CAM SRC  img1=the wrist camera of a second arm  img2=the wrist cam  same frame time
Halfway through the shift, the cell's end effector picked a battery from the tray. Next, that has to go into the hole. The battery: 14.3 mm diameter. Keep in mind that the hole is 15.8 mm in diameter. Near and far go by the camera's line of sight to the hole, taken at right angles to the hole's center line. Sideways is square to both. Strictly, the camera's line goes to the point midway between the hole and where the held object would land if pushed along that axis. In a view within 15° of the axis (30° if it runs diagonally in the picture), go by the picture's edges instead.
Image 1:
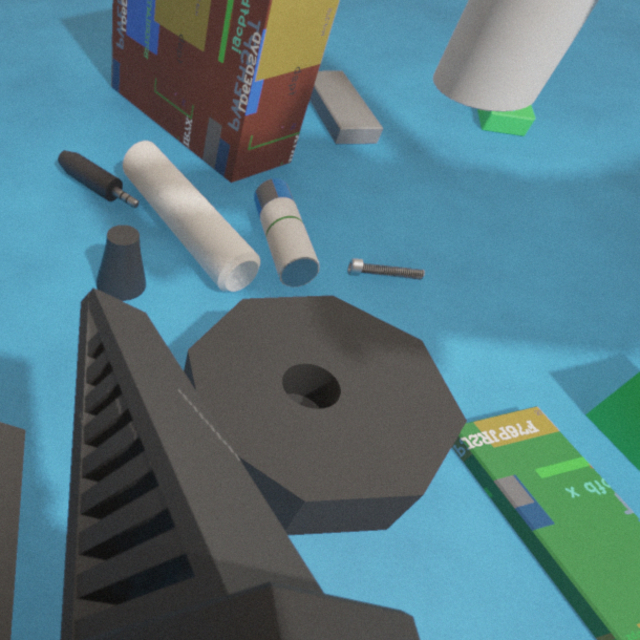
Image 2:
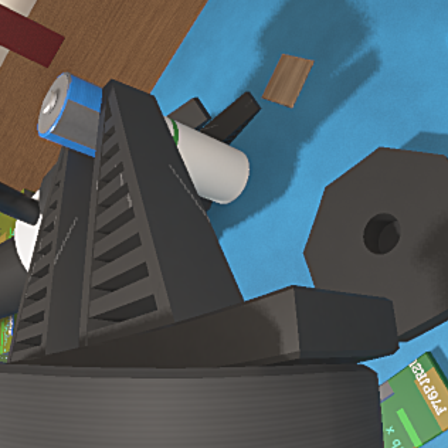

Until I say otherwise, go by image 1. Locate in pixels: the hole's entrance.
(311, 385)
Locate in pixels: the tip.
(481, 88)
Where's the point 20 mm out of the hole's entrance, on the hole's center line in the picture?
(337, 334)
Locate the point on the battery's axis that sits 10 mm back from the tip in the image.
(524, 11)
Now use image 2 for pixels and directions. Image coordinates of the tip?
(229, 176)
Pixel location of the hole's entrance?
(381, 233)
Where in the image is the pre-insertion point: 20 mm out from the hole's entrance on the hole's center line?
(357, 221)
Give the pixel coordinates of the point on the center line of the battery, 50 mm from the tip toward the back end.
(52, 103)
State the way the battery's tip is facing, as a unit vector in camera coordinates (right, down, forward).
[0.79, 0.34, 0.51]
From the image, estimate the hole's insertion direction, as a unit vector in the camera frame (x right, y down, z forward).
[0.76, 0.35, 0.54]
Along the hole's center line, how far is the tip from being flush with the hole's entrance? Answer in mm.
79.2 mm
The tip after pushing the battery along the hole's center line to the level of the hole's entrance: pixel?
(368, 239)
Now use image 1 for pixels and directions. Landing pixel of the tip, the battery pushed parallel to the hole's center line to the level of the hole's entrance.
(313, 402)
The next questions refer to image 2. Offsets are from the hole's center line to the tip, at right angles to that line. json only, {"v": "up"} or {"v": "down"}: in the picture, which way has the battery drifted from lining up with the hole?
{"v": "down"}
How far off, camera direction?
4.3 mm too far from the camera.
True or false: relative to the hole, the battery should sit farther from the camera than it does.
False
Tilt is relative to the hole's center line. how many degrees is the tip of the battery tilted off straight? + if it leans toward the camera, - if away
+2°
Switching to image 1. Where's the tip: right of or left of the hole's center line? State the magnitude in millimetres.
Right, 2.5 mm
